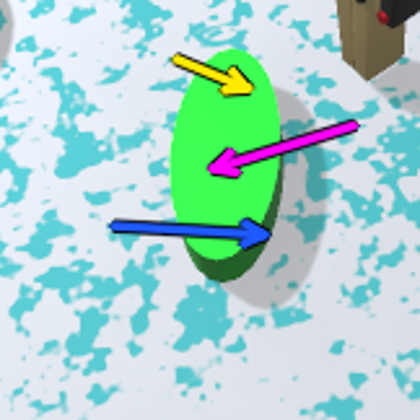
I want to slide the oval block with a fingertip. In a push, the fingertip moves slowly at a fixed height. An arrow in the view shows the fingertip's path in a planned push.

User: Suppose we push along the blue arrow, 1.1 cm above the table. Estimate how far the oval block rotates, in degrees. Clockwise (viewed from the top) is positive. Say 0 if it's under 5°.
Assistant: -43
